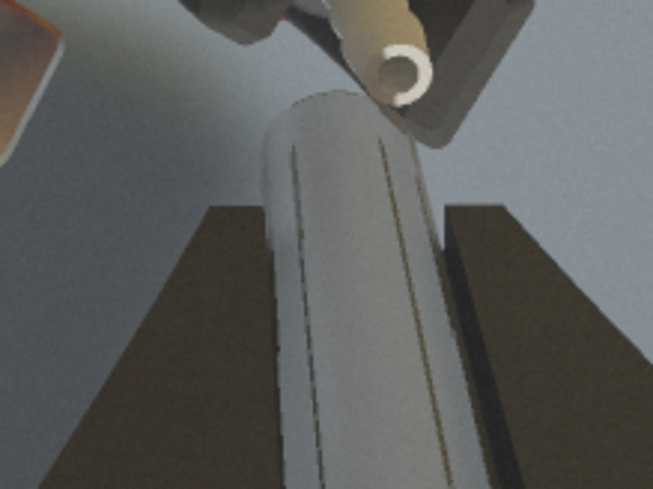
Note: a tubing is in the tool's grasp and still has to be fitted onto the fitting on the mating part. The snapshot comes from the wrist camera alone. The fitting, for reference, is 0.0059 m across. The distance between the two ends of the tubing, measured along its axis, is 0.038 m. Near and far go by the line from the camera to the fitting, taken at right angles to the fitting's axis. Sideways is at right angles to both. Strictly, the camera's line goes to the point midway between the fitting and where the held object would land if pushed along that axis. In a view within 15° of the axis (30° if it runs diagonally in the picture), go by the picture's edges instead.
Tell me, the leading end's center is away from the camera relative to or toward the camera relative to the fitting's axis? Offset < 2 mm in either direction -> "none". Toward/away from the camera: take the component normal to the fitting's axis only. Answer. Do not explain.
away
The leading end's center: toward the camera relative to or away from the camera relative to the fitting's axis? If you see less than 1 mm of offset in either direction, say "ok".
away
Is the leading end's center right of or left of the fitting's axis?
left
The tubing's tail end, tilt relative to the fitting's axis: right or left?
left
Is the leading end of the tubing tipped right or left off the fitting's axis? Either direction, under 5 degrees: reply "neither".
right
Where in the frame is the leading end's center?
(338, 158)
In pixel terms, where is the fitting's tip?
(398, 75)
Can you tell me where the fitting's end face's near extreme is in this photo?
(387, 47)
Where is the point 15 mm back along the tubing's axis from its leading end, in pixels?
(362, 323)
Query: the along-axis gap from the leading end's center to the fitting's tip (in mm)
2
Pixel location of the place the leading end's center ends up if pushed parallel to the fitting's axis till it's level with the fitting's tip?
(333, 144)
